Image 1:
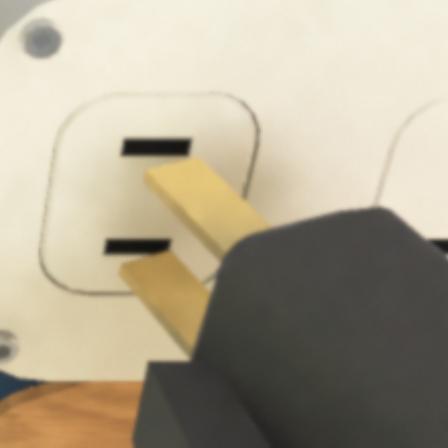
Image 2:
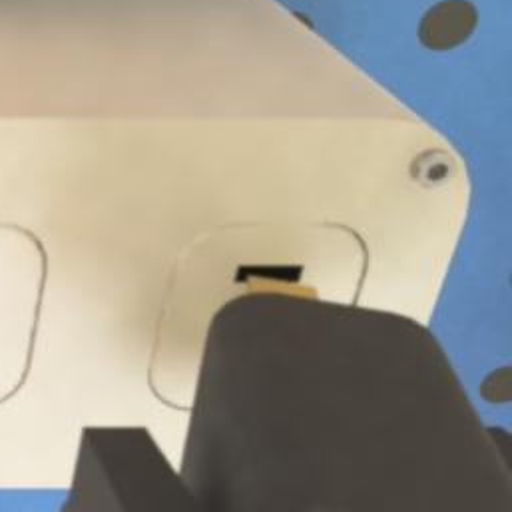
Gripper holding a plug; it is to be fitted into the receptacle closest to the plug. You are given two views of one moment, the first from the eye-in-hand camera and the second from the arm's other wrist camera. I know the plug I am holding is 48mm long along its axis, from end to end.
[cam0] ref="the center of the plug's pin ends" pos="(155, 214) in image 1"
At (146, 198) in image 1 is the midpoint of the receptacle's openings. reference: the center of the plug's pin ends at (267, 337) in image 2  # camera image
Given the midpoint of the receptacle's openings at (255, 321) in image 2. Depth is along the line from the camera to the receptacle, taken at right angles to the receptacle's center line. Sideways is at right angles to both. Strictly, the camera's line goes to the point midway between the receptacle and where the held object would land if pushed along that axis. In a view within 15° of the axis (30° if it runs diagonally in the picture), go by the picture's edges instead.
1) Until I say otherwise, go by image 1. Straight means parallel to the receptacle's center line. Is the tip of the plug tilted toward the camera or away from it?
toward
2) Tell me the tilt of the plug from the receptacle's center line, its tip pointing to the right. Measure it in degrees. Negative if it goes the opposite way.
-13
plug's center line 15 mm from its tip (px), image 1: (257, 323)
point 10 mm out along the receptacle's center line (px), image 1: (181, 261)
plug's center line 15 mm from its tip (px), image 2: (293, 424)
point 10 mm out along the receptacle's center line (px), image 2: (302, 385)
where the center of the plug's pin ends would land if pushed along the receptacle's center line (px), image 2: (255, 320)
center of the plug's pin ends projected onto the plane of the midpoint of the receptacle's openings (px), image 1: (146, 198)
